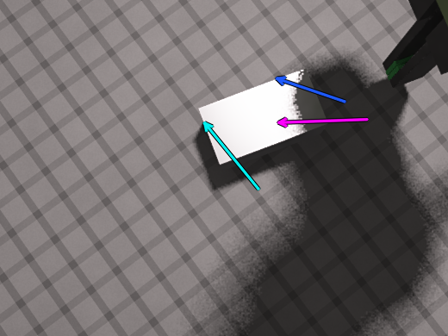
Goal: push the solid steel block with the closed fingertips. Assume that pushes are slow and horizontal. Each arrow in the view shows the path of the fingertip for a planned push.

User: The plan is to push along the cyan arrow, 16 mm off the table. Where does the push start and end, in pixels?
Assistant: From (258, 188) to (204, 123)

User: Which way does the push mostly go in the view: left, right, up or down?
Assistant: up

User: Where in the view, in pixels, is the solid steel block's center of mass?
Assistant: (262, 121)

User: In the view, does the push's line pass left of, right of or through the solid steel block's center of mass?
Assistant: Left of it

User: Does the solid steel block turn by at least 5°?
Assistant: Yes
